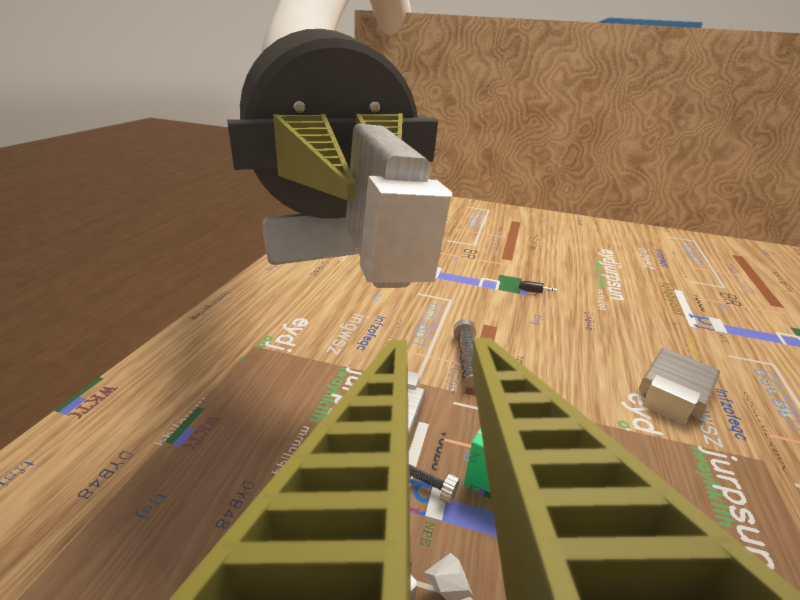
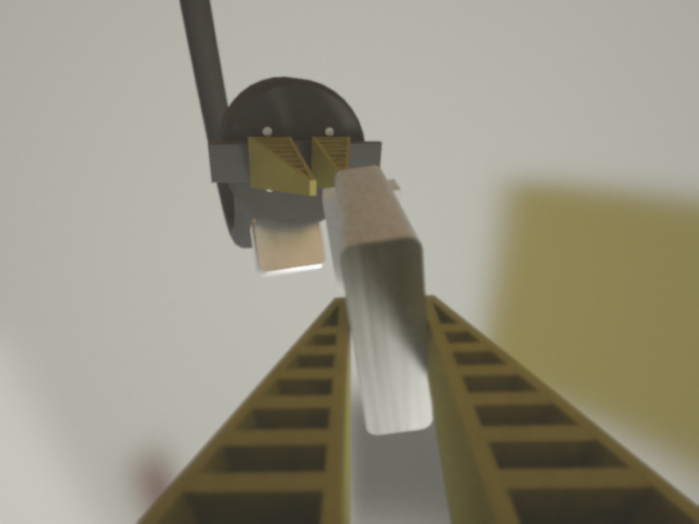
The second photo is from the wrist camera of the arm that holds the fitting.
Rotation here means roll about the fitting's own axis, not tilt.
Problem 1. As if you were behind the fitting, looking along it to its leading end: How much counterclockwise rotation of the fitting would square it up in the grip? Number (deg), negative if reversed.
-5
